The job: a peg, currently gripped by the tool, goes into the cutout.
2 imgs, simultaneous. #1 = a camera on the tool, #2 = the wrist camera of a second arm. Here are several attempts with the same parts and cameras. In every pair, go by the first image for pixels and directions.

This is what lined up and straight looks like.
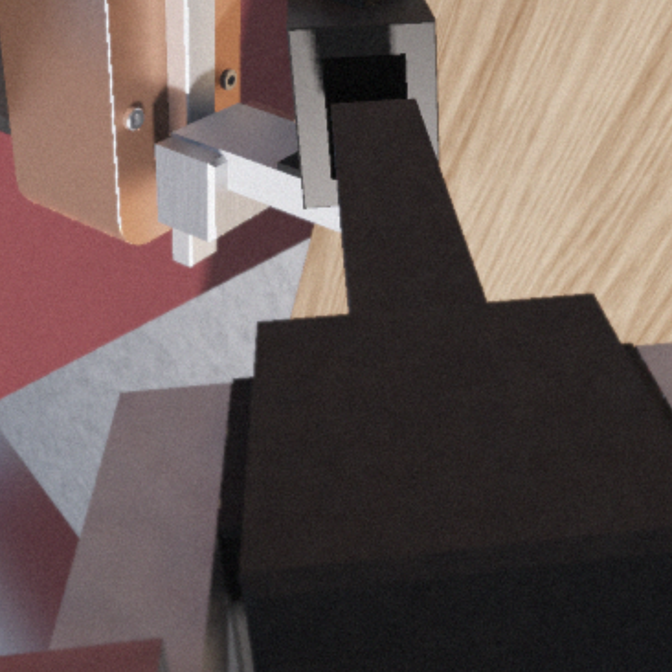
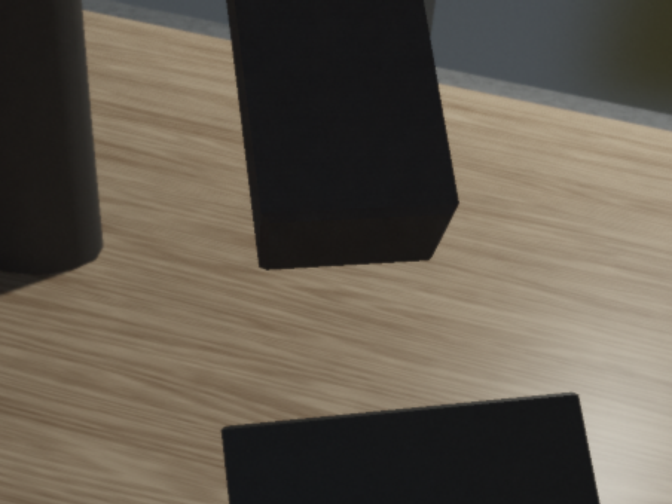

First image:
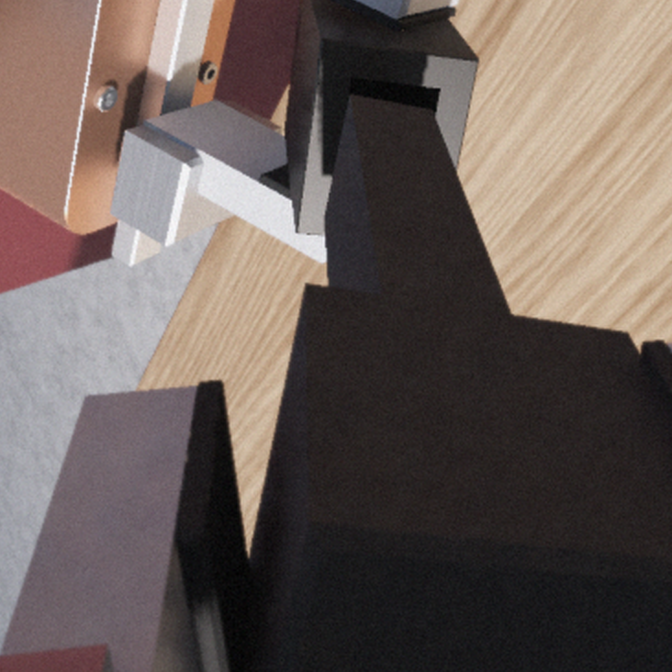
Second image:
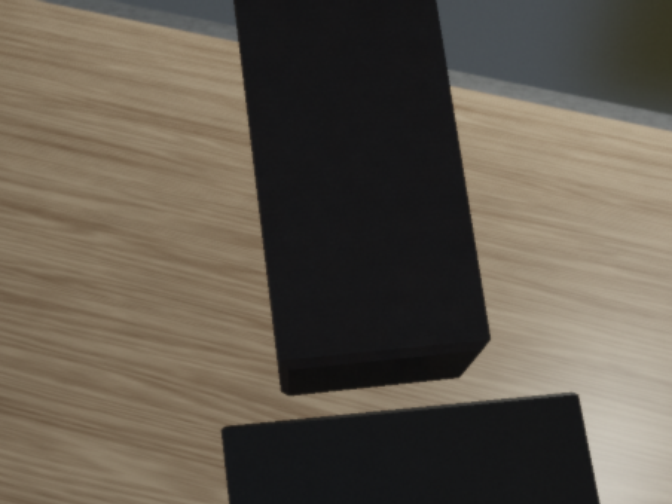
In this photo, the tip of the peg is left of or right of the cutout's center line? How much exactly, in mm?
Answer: left, 2.0 mm
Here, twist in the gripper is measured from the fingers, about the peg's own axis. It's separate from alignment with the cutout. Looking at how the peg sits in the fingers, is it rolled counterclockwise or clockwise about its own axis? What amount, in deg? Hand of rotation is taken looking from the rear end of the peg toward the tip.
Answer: clockwise, 15.2 degrees

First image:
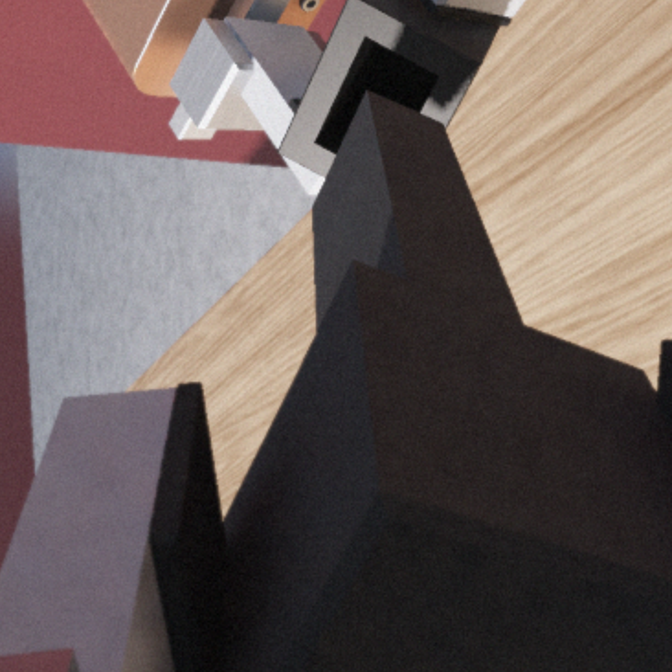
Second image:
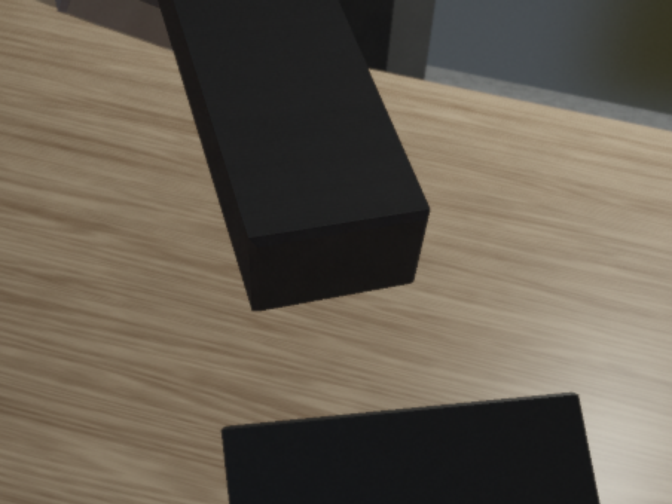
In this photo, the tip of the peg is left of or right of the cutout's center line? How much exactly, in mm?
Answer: right, 5.0 mm
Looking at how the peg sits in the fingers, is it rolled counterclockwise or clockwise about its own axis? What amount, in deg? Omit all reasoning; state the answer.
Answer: clockwise, 27.9 degrees

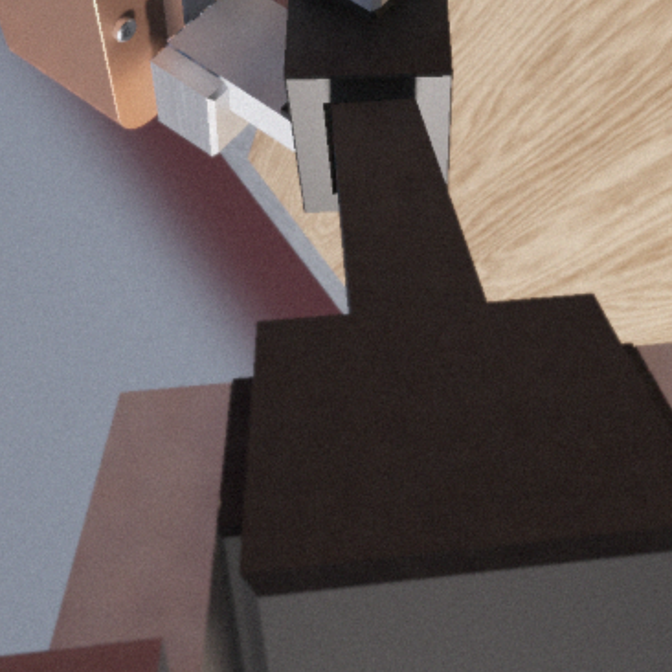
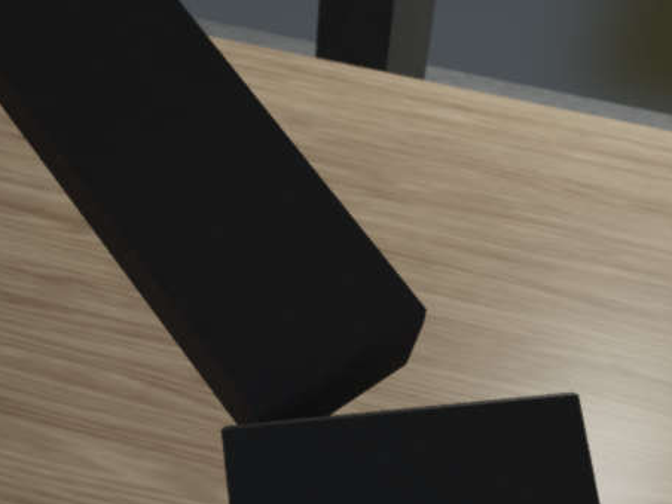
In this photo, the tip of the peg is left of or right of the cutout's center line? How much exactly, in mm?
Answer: right, 0.6 mm
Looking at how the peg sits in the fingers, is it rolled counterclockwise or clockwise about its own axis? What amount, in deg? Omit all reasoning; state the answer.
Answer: 0.0 degrees

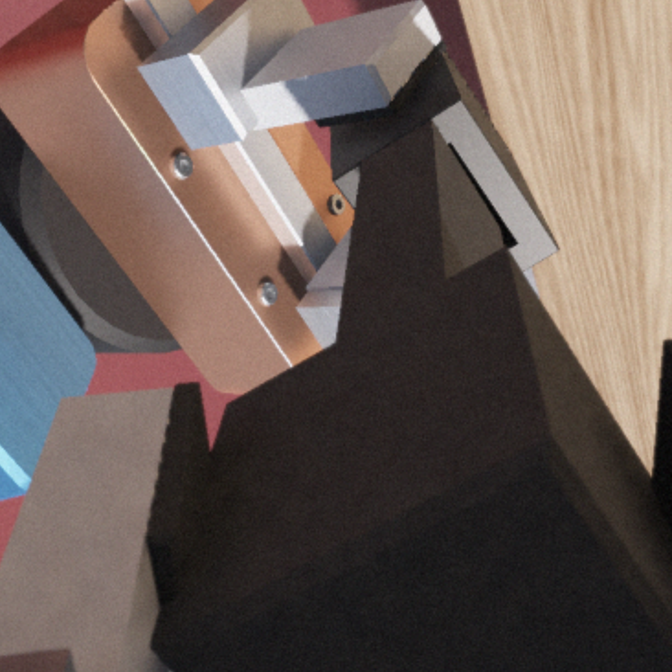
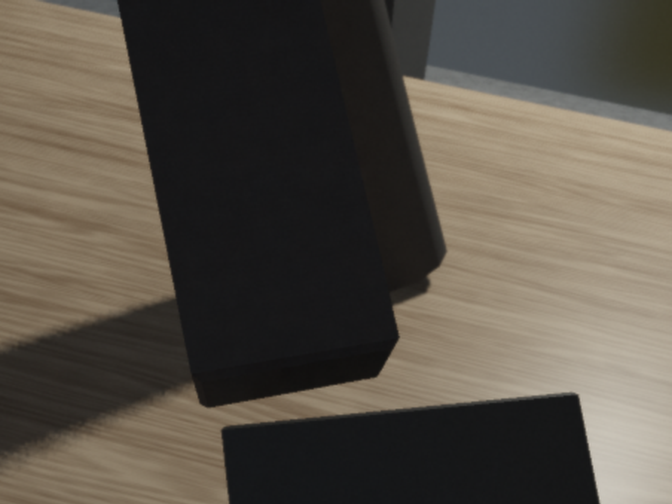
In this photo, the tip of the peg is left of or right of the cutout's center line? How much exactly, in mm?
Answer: left, 1.8 mm
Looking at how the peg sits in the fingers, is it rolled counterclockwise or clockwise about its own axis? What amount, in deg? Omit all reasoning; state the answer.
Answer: counterclockwise, 29.2 degrees

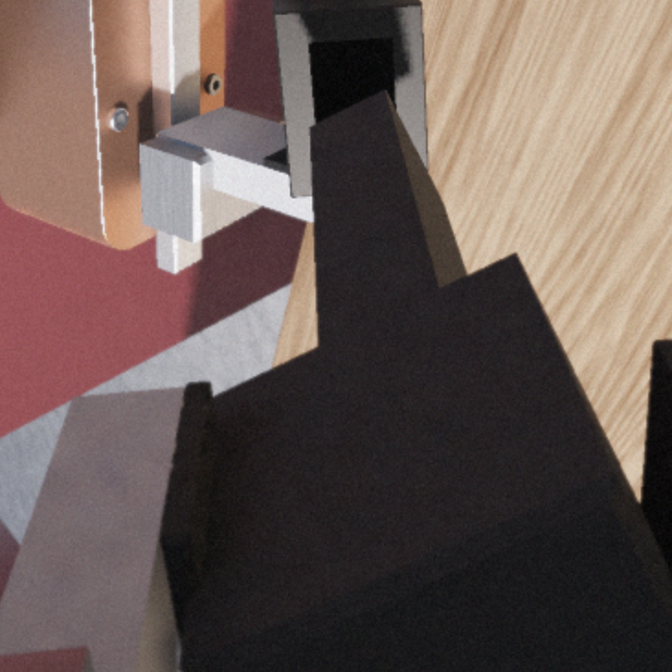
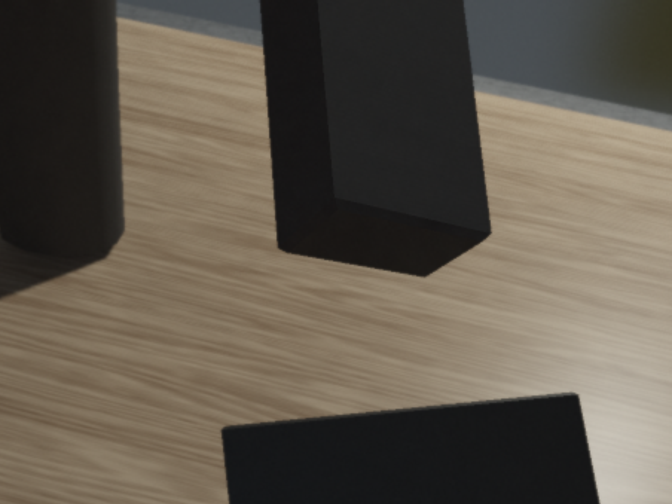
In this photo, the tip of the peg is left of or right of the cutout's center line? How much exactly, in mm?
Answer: right, 0.9 mm
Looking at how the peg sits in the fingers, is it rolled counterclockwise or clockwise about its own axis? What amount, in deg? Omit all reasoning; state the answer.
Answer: counterclockwise, 23.6 degrees
